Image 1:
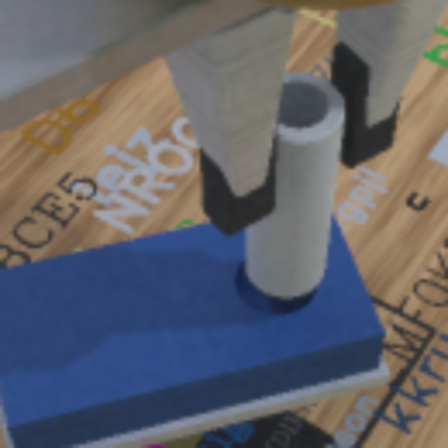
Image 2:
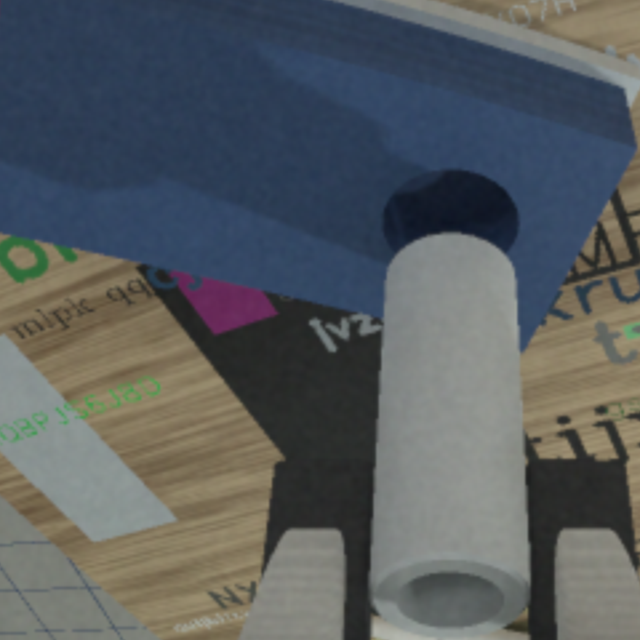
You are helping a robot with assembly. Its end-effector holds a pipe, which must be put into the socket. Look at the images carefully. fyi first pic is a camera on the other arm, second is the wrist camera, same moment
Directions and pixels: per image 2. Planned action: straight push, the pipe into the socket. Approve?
Not yet. Shift the pipe 0.26 cm toward the viewer. Then guide it straight in.
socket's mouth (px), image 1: (276, 280)
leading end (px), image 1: (285, 264)
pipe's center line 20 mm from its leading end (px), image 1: (290, 202)
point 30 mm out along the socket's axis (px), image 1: (281, 187)
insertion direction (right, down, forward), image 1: [-0.02, 0.54, 0.84]
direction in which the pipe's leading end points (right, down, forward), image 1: [-0.03, 0.53, 0.85]
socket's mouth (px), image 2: (450, 224)
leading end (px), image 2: (450, 282)
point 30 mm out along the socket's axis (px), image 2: (450, 395)
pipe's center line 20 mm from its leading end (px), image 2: (450, 403)
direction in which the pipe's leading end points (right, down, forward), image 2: [0.00, -0.80, 0.59]
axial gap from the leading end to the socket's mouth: 0.84 cm
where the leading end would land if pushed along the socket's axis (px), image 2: (450, 239)
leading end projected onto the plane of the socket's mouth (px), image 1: (284, 288)
